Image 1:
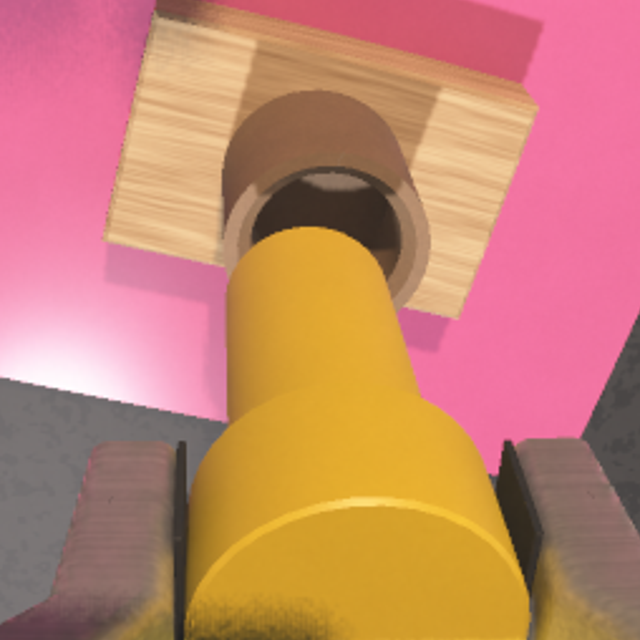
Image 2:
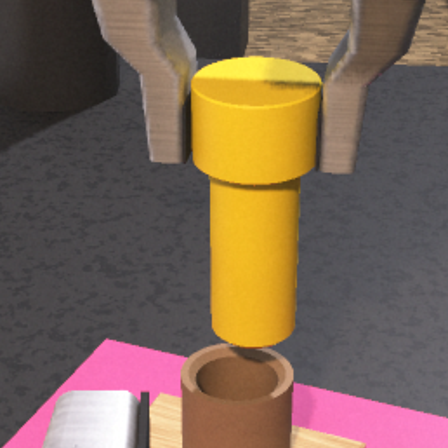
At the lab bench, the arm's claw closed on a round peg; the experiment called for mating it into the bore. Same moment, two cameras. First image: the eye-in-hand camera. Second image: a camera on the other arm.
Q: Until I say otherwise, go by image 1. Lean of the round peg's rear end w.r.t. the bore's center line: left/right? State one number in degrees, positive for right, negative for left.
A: 1

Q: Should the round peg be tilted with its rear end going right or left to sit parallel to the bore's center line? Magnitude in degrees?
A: Left, 1°
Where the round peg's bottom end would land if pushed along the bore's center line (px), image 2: [252, 373]
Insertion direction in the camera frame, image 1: [-0.01, -0.54, 0.84]
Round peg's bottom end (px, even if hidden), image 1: [305, 296]
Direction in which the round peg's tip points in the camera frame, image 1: [-0.01, -0.49, 0.87]

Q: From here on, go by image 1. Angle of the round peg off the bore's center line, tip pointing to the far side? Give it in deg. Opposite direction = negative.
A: 3
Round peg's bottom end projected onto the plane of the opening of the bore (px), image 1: [299, 250]
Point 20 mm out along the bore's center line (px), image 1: [339, 313]
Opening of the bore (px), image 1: [327, 249]
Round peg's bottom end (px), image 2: [253, 328]
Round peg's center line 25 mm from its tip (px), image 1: [319, 383]
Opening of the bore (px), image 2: [237, 372]

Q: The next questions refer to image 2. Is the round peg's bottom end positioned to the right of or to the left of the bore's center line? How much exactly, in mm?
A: Right, 4.3 mm

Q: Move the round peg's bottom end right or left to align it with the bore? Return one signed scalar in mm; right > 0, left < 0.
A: -4.3
